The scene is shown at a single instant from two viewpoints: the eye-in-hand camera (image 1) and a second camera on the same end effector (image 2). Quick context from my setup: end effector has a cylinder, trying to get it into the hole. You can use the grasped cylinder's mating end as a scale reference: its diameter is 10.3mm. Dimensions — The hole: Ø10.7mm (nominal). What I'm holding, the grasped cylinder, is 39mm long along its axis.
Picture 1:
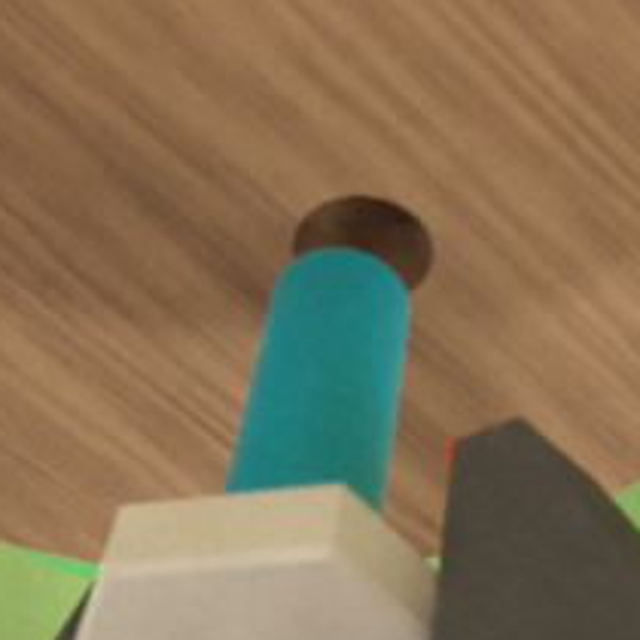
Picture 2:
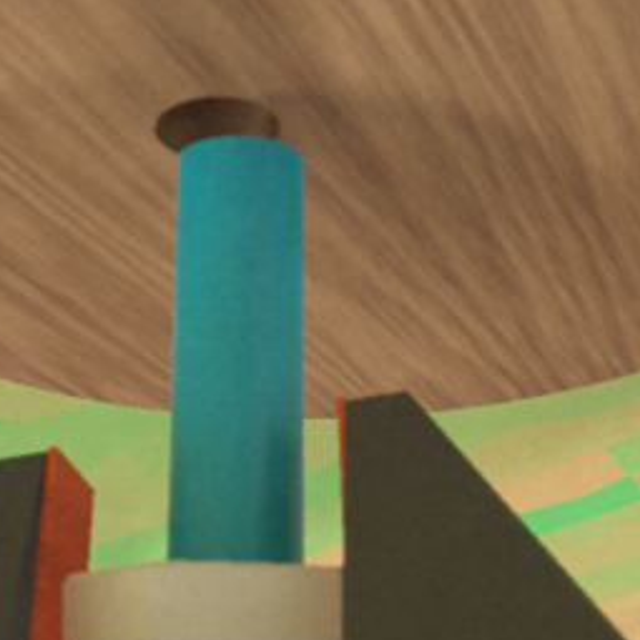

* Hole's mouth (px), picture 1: (363, 250)
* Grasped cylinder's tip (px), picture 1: (340, 305)
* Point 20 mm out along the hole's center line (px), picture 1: (337, 445)
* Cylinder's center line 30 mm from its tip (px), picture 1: (286, 592)
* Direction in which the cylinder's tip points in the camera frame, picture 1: [0.12, -0.53, 0.84]
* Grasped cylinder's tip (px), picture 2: (240, 161)
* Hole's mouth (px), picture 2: (217, 129)
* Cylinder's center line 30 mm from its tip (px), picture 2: (235, 532)
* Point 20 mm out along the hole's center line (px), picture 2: (218, 351)
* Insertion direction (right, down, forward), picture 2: [0.00, -0.89, 0.46]
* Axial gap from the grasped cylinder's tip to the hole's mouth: 4 mm
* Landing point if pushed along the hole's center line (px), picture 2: (240, 119)
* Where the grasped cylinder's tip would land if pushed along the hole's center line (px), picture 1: (345, 270)
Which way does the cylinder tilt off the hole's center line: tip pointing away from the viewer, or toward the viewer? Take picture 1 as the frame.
Away
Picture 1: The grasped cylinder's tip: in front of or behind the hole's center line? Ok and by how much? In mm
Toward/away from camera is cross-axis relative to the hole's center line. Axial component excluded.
Behind, 2 mm
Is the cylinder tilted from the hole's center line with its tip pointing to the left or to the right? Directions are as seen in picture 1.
Right
